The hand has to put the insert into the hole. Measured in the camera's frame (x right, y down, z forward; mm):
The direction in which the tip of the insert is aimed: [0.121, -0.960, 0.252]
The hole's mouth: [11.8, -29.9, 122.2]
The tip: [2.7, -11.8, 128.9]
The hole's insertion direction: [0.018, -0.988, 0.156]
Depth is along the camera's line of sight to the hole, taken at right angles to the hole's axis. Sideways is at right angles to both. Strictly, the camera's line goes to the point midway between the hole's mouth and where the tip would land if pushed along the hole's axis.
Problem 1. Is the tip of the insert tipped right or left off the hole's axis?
Right
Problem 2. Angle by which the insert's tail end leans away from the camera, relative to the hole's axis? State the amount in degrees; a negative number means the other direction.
-6
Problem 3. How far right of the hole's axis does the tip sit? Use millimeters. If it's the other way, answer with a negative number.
-9.2
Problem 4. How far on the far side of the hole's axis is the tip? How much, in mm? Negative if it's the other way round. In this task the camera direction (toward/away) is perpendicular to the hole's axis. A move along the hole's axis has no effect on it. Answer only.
+9.0
